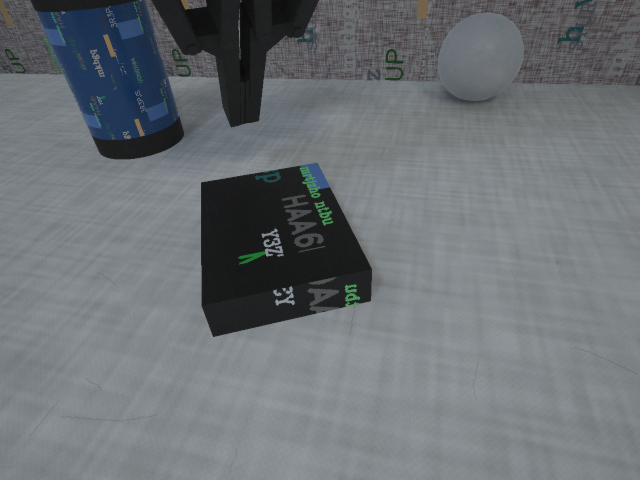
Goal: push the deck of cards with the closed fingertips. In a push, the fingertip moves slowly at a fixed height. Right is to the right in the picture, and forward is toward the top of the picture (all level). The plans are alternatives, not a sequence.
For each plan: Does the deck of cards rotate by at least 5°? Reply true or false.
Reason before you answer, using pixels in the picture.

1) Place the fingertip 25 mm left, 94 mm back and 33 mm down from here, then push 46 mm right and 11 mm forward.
Center of mass: [274, 234]
Path: [161, 275] to [272, 253]
Looking along the push, its line passes 15 mm right of the center of mass.
Pushing on the right turns it counterclockwise.
Answer: true

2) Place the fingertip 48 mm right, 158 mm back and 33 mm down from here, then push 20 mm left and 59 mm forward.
Center of mass: [274, 234]
Path: [338, 420] to [283, 280]
Looking along the push, its line passes 4 mm left of the center of mass.
That leaves almost no lever to turn it.
Answer: false
